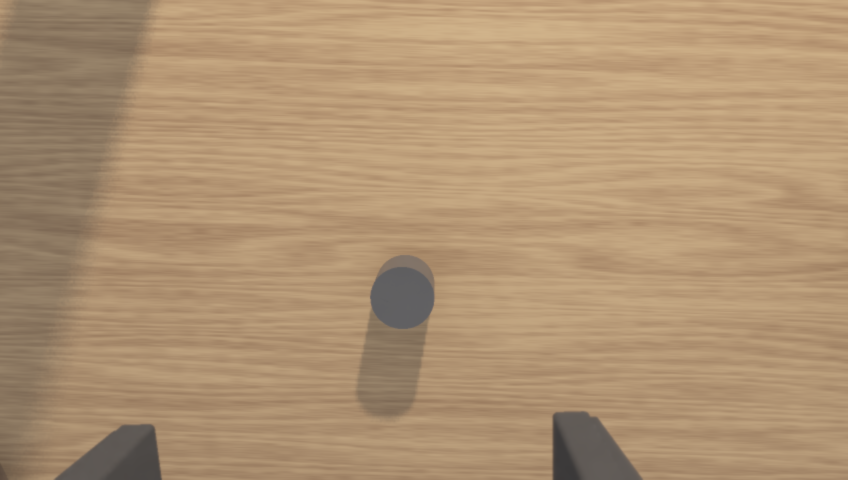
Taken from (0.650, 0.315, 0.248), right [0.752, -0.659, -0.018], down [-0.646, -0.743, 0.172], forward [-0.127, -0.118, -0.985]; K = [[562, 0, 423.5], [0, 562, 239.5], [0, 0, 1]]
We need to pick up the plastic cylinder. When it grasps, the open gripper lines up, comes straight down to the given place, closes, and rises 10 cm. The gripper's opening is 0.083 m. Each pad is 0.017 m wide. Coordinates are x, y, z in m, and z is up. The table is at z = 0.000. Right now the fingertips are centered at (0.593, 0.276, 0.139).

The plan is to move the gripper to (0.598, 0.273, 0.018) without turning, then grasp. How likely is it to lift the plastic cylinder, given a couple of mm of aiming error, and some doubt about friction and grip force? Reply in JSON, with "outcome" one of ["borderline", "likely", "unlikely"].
{"outcome": "likely"}

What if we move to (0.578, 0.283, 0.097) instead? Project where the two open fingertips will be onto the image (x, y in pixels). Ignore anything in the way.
(177, 401) and (464, 392)

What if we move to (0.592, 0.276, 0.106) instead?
(216, 398) and (523, 389)

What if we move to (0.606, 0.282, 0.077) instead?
(268, 318) and (530, 309)
